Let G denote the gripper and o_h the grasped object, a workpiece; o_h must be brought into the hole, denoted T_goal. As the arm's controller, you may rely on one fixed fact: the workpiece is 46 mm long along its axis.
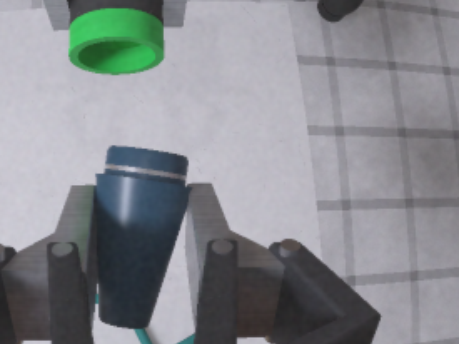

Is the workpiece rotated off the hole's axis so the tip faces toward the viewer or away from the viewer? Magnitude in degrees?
10° toward

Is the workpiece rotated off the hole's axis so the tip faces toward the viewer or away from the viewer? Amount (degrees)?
10° toward
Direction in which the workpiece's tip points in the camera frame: [0.14, -0.99, -0.06]
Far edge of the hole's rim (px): (117, 71)
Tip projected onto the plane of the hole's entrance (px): (146, 50)

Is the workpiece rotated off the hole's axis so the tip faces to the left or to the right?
Right

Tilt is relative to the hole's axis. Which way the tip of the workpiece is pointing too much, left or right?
It points too much to the right.

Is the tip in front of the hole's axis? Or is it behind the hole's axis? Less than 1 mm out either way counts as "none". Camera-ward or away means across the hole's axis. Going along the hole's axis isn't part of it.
In front

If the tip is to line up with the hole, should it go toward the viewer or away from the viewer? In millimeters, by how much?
4.1 mm away

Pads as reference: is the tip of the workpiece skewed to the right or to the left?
Right
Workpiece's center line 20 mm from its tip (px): (137, 226)
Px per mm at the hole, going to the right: 3.5
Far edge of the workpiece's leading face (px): (148, 154)
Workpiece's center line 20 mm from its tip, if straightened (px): (150, 227)
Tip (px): (148, 151)
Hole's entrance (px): (116, 57)
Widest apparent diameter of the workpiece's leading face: 78 px
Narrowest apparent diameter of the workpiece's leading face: 5 px
